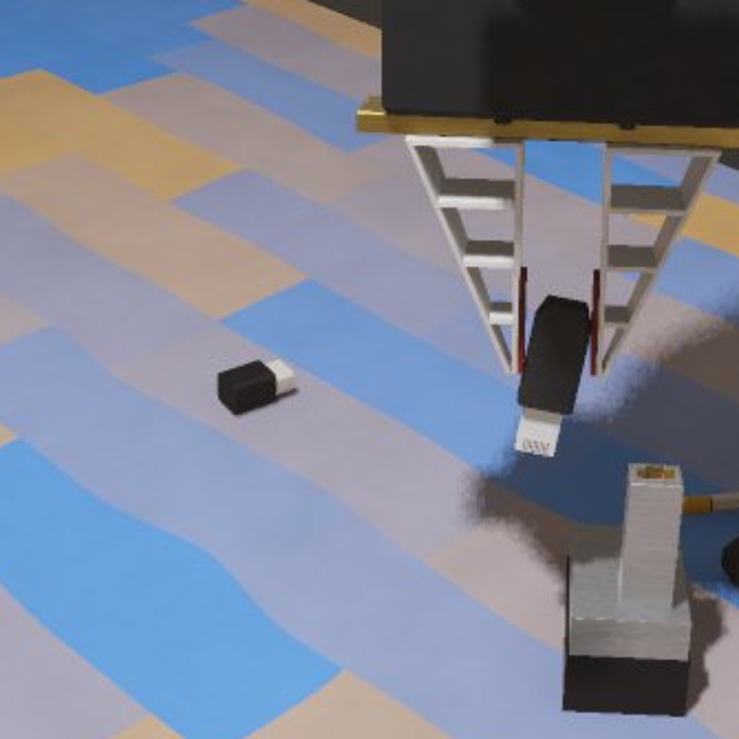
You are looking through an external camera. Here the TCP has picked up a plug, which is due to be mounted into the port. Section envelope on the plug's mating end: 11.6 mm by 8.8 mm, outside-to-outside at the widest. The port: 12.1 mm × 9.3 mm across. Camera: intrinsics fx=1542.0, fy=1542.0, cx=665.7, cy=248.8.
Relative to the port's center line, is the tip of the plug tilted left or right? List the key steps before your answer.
Tip at (534, 449)
30 mm back along its center line: (555, 357)
If it were straight, that would be at (541, 355)
The difference has a component of 14.3 px right
At about 3.39 px/mm, that's 14.3 / 3.39 = 4.2 mm
Its rear end leans asin(4.2 / 30) = 8° that way, so its tip points left
Final answer: Left
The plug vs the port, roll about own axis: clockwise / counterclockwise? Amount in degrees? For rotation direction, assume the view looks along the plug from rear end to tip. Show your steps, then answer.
Across its tip, its midline runs from (515, 445) to (553, 452)
Matched to the port, that would run from (515, 445) to (553, 452)
So it's rolled about 0°
Final answer: 0°
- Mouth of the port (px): (656, 474)
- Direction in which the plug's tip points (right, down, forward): [-0.23, 0.94, 0.27]
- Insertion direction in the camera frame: [-0.09, 0.96, 0.28]
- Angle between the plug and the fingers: 10°
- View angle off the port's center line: 66°
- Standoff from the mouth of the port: 5.6 mm
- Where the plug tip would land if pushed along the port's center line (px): (533, 466)
